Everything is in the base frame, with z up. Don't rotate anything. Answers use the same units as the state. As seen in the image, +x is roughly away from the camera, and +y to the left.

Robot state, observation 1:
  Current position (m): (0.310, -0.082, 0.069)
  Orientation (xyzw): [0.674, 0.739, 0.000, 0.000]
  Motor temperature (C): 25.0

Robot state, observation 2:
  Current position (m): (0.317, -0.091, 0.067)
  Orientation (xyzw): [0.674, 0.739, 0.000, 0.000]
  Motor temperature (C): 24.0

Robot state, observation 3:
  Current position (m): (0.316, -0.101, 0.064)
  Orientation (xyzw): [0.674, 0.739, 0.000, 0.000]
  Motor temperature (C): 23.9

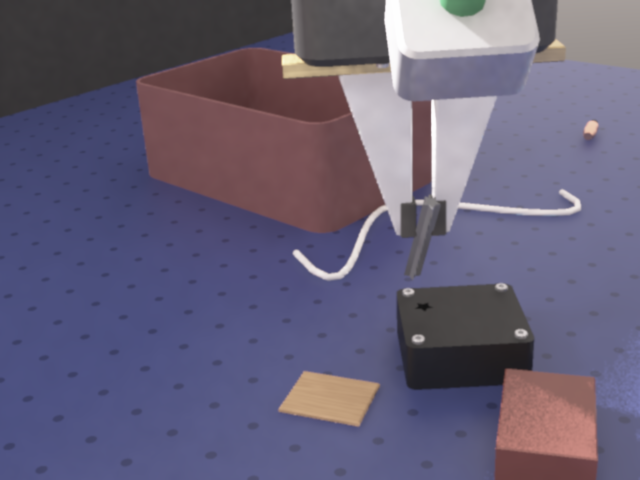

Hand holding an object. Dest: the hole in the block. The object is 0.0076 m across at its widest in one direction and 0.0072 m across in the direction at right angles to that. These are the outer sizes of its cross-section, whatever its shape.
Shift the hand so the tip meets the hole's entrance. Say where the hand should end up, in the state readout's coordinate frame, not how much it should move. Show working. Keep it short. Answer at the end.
Now at (0.316, -0.101, 0.064)
Move by (-0.001, -0.005, -0.017)
x: 0.316 - 0.001 = 0.315
y: -0.101 - 0.005 = -0.106
z: 0.064 - 0.017 = 0.047
So: (0.315, -0.106, 0.047)

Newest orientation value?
[0.674, 0.739, 0.000, 0.000]

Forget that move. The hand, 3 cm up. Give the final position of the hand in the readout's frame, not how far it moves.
(0.316, -0.101, 0.094)

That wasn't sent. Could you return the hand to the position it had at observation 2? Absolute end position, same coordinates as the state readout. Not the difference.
(0.317, -0.091, 0.067)
